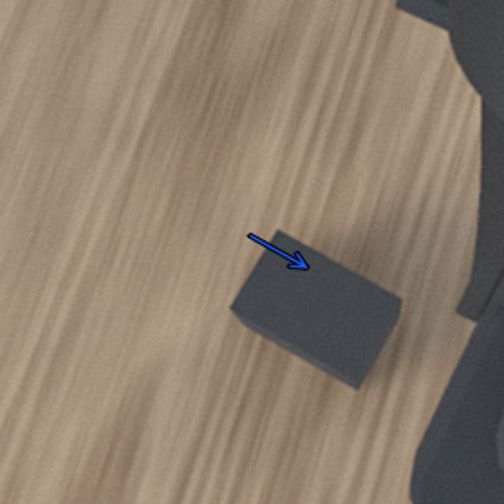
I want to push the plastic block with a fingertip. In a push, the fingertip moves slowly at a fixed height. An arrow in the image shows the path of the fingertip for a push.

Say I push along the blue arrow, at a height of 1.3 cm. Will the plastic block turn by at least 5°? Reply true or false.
true
